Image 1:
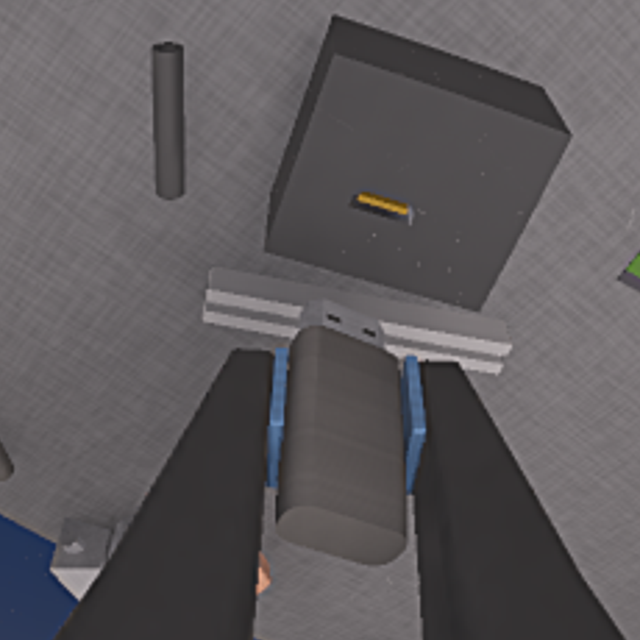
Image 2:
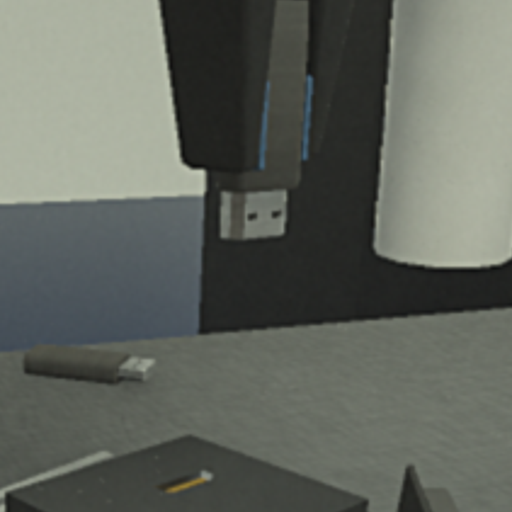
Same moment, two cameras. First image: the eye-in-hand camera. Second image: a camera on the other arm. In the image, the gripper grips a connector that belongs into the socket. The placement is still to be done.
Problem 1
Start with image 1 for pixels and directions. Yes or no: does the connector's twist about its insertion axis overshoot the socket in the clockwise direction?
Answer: Yes
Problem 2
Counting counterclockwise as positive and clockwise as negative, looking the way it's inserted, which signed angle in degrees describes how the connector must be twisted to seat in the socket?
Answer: 7.4°
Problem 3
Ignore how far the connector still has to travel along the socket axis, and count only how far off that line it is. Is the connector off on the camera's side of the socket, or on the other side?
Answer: the camera's side
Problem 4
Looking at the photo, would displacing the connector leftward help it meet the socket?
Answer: No
